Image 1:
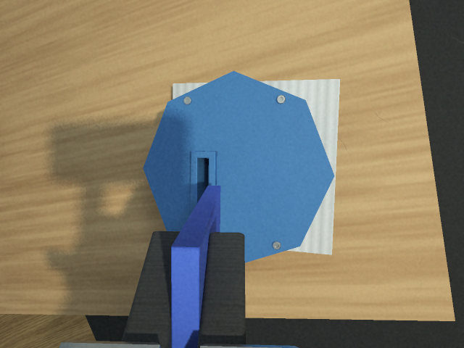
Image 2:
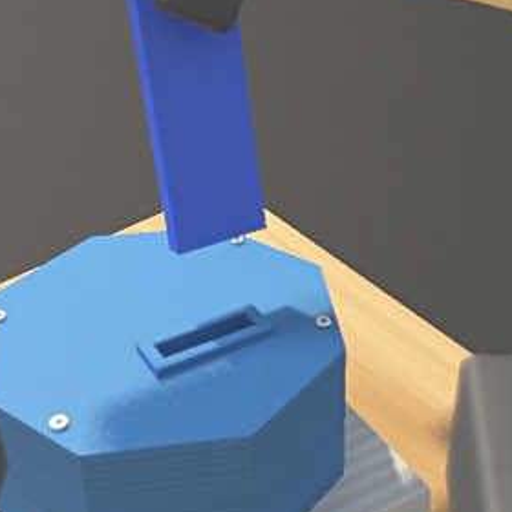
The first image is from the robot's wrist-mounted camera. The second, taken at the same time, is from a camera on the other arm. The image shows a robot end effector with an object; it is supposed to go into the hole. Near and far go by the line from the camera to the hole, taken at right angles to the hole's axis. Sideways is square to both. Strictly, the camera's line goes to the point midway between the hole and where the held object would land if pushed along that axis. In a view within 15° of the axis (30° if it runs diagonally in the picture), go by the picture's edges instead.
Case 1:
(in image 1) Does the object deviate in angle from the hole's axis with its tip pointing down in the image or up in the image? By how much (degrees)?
Up, 7 deg

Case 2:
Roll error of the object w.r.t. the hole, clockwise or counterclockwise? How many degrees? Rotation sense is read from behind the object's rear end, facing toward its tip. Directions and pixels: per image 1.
0 deg

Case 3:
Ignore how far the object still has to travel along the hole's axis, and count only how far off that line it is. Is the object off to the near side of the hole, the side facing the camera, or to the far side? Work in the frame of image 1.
near

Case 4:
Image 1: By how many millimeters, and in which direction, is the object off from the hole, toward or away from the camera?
6.2 mm toward the camera

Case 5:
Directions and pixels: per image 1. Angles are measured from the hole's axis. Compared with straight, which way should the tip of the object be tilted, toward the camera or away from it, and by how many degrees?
Toward the camera, 12°

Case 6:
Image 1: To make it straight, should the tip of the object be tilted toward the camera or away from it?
The tip should be tilted 12° toward the camera.
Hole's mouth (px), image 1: (202, 183)
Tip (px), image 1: (214, 213)
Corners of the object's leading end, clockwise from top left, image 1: (207, 185), (220, 185), (220, 240), (207, 240)
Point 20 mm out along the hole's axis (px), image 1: (189, 188)
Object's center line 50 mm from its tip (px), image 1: (204, 245)
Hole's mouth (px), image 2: (205, 333)
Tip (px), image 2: (219, 239)
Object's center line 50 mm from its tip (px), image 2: (192, 66)
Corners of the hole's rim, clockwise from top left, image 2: (153, 344), (244, 311), (256, 323), (164, 357)
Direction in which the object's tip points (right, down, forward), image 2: [0.12, 0.95, 0.28]
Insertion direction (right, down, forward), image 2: [0.00, 0.88, 0.48]
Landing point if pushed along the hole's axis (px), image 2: (222, 296)
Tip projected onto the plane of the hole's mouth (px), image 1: (225, 206)
